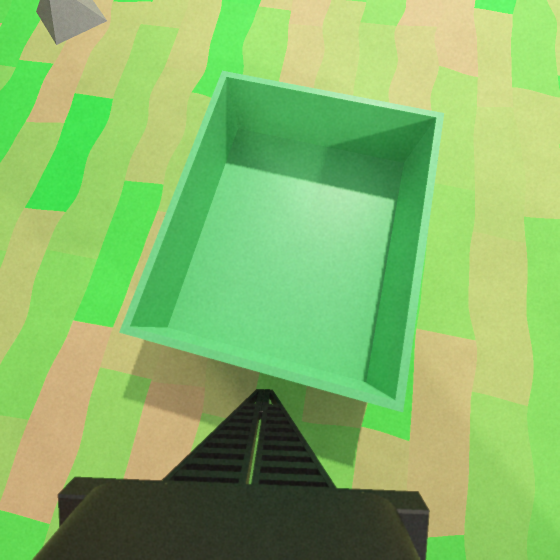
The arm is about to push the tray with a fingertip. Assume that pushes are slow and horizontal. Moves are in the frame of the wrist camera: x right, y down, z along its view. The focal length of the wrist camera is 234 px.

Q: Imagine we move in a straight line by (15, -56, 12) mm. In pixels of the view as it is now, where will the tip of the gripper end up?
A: (290, 292)

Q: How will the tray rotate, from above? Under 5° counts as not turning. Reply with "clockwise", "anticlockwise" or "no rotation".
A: no rotation

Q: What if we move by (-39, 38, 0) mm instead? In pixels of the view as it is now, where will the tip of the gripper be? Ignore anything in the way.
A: (195, 459)

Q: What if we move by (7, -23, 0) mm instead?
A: (277, 351)
